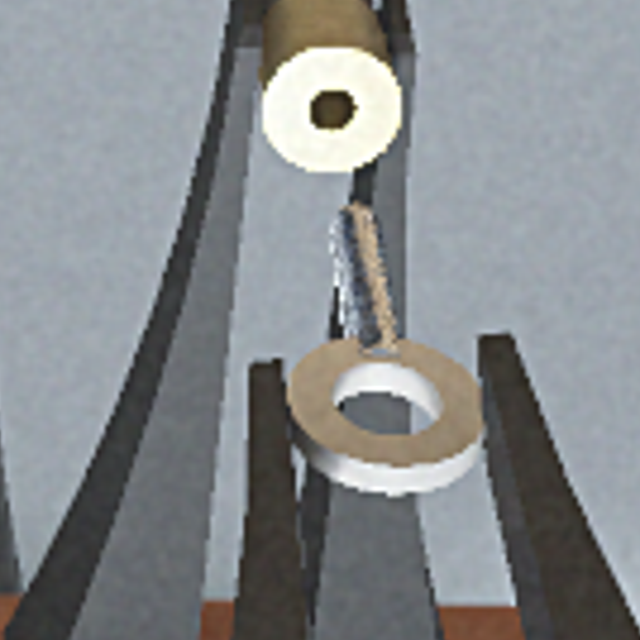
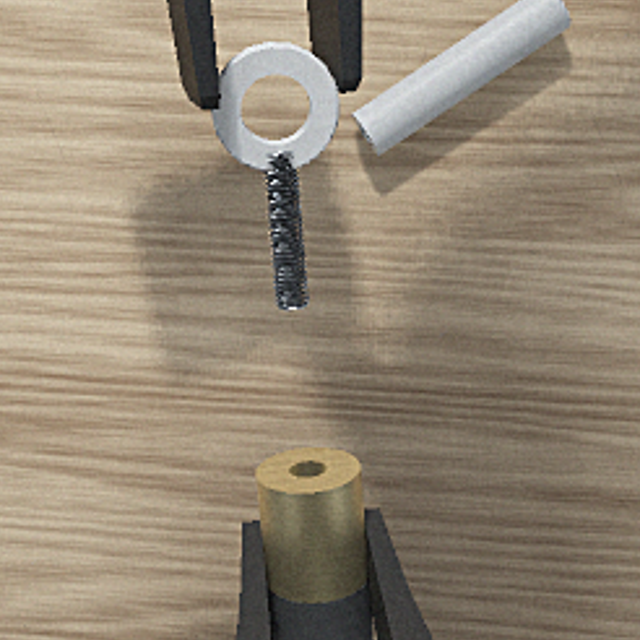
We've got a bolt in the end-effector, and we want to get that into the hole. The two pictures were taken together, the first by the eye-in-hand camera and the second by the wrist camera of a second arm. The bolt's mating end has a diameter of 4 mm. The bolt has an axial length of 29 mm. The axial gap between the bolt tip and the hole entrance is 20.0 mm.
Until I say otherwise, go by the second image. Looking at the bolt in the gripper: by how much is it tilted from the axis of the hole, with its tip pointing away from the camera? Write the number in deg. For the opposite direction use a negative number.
4
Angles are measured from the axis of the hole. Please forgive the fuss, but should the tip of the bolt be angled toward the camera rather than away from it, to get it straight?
Yes
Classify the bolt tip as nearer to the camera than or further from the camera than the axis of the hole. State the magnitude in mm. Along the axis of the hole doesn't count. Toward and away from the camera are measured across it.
0 mm
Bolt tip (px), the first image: (354, 223)
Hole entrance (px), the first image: (332, 110)
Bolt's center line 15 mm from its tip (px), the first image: (373, 343)
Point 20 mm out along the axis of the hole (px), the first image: (355, 224)
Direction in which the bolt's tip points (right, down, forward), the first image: [-0.07, -0.39, 0.92]
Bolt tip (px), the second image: (292, 305)
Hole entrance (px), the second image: (308, 469)
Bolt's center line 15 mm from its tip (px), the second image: (281, 176)
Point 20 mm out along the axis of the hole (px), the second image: (293, 304)
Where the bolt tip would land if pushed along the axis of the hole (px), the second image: (306, 469)
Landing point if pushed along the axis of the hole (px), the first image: (331, 109)
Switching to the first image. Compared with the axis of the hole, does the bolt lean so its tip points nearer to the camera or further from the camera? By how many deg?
Nearer, 4°
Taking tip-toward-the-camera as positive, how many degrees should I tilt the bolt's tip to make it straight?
-4 degrees
